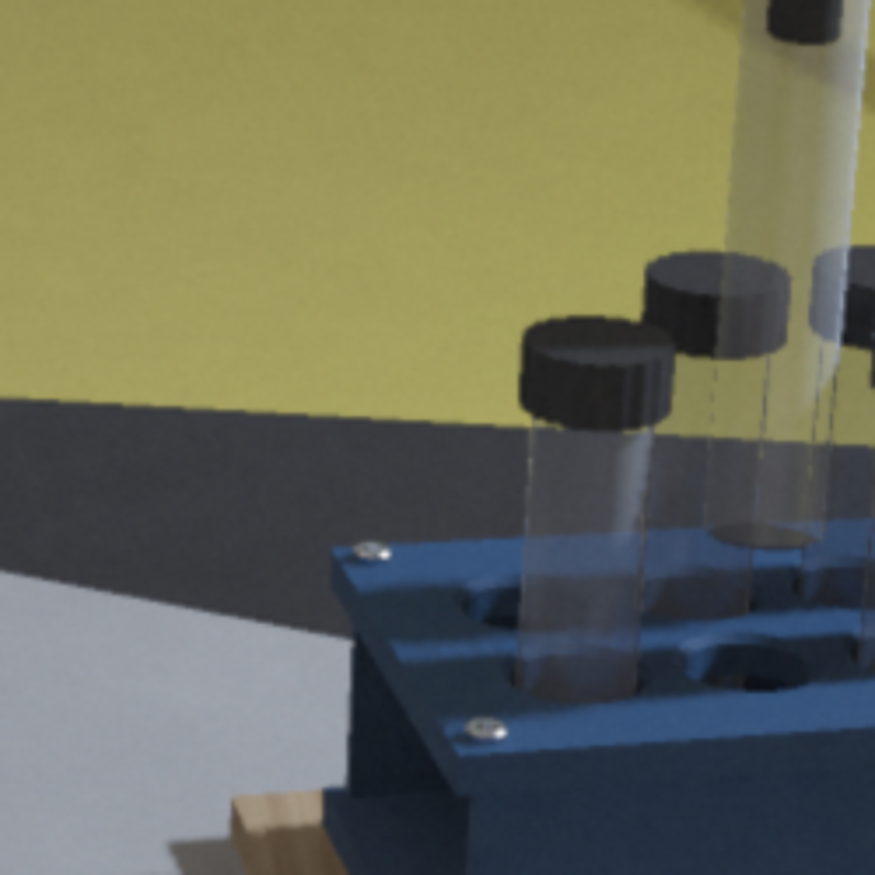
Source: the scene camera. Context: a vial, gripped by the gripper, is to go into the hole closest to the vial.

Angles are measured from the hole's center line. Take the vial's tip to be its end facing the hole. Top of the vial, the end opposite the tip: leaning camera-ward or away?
Away
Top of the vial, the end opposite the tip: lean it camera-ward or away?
Camera-ward
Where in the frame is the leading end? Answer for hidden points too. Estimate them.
(762, 537)
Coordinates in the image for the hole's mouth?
(749, 661)
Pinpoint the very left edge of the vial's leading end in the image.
(708, 532)
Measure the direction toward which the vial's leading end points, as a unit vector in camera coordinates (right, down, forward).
[-0.06, 0.96, 0.29]
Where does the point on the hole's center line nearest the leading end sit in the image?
(759, 536)
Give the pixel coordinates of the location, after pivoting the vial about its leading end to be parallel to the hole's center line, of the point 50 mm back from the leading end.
(788, 228)
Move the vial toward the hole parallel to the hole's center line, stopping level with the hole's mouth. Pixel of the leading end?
(751, 661)
